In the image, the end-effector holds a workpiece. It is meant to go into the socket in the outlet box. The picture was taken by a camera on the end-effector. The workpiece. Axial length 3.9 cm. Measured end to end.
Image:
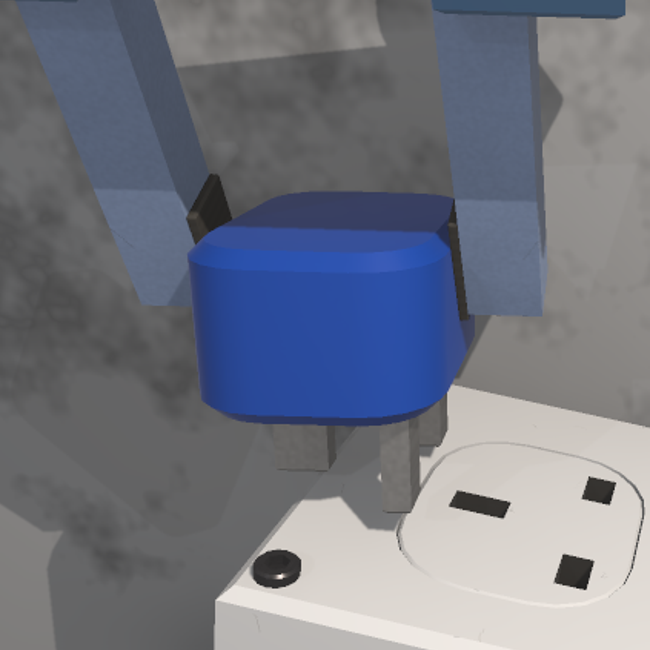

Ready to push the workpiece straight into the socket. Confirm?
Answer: Not yet. Swing the workpiece's tail end 7 deg right and 6 deg closer to the camera, pivoting on its leading end. Twist it 7 deg clockwise, as seen from its tail end. Shift the workpiece 26.6 mm right and 4.5 mm closer to the camera. Then push it straight in.
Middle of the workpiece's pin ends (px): [355, 467]
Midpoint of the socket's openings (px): [527, 514]
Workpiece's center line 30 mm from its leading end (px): [346, 278]
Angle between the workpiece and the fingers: 27 deg
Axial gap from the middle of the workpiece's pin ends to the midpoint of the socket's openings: 2.8 mm
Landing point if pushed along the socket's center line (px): [354, 483]
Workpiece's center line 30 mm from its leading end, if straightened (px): [371, 287]
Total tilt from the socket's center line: 10 deg
